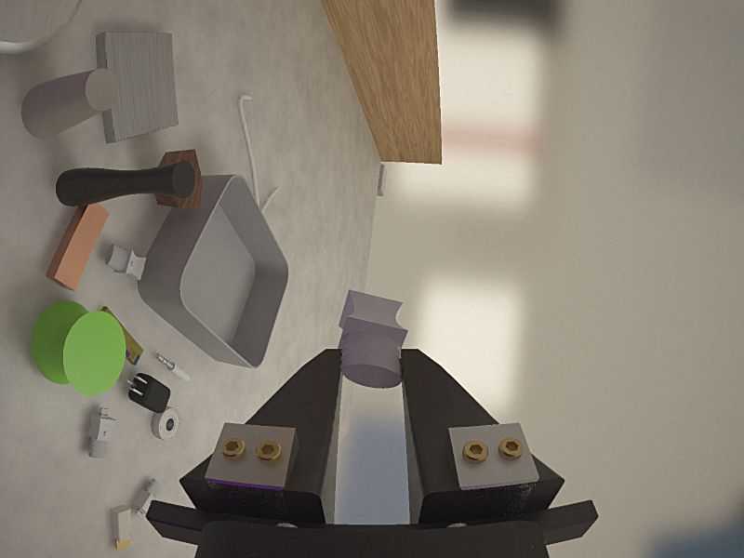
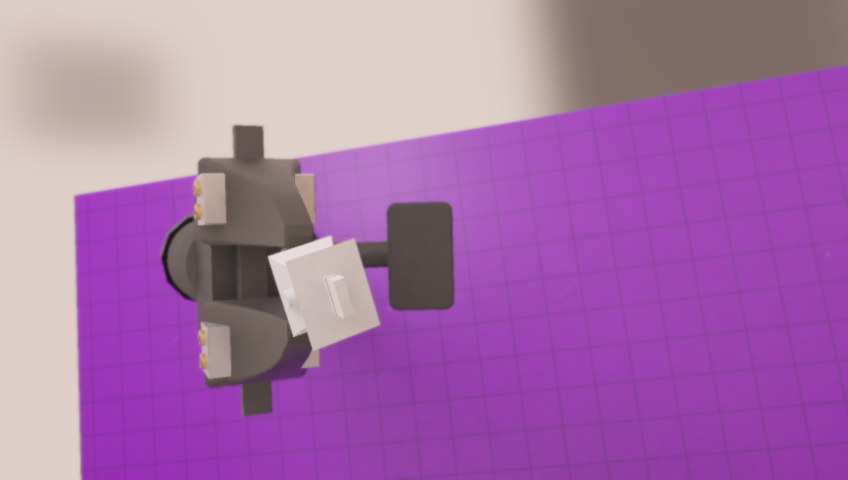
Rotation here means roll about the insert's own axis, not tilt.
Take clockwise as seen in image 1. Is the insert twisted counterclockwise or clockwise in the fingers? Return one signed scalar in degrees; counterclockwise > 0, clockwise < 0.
-16

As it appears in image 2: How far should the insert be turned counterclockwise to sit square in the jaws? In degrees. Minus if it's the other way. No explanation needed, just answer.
-16

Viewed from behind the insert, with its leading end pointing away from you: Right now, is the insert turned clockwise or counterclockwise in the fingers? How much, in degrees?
Clockwise, 16 degrees

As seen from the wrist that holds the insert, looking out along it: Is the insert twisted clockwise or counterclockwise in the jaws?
Clockwise
